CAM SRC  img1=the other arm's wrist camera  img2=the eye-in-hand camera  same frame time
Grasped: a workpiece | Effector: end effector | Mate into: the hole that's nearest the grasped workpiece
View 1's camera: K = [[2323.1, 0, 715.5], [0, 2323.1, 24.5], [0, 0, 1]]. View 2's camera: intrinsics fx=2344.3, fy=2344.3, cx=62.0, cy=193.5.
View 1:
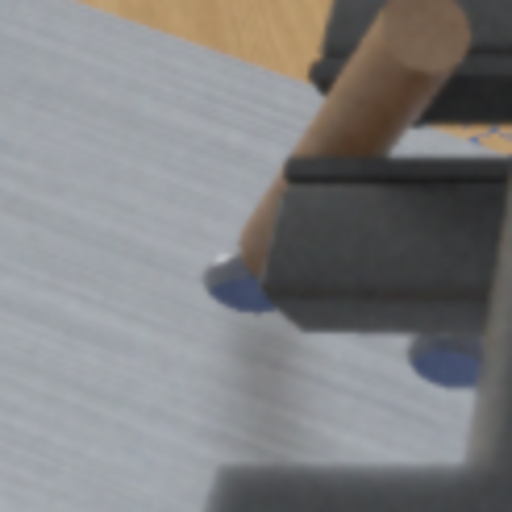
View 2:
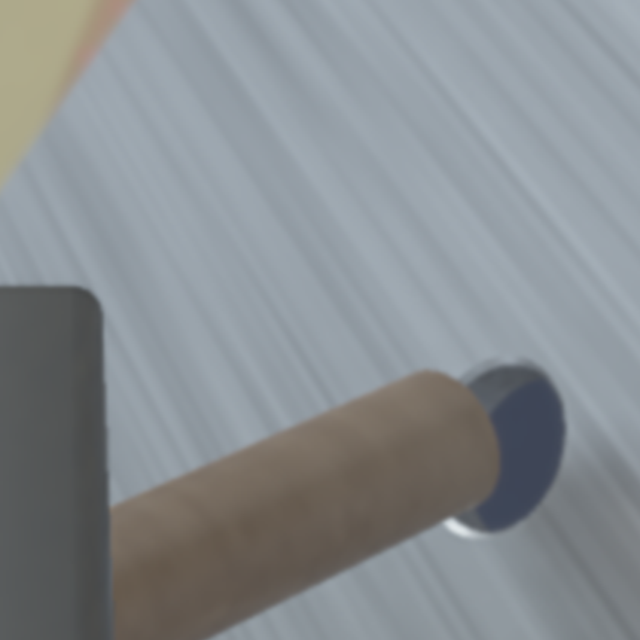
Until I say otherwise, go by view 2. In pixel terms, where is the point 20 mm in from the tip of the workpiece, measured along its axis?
[178, 563]
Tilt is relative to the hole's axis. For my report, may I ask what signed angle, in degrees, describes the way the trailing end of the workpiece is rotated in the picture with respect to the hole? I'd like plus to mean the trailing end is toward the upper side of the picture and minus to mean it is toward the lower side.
-32°
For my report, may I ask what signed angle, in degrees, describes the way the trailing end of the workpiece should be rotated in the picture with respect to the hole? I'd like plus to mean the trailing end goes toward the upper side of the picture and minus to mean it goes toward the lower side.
+32°
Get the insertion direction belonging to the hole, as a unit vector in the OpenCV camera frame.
[0.78, 0.31, 0.55]
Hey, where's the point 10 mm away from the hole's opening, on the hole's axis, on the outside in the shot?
[372, 401]
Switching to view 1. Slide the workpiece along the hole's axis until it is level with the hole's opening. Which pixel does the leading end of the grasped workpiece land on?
[269, 285]
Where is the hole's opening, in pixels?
[252, 281]
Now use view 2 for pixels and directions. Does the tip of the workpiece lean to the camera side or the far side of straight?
It leans to the far side, by 8°.
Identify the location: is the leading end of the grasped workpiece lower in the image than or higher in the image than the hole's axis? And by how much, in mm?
lower, 0.6 mm
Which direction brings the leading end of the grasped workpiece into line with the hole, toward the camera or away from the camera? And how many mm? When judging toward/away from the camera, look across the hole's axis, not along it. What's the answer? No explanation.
away, 1.8 mm
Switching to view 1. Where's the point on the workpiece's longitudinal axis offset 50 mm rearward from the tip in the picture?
[396, 71]
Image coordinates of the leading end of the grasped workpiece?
[275, 245]
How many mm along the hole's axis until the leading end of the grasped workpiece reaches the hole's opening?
5.6 mm
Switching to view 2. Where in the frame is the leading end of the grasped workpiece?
[443, 439]
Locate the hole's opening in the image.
[492, 446]
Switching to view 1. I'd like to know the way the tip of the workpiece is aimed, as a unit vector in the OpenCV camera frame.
[-0.38, 0.40, 0.83]
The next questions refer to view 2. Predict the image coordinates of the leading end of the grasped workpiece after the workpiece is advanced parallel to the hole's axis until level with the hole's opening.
[511, 463]
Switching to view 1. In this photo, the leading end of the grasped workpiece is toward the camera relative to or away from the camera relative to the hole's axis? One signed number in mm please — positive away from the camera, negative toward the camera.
-0.4
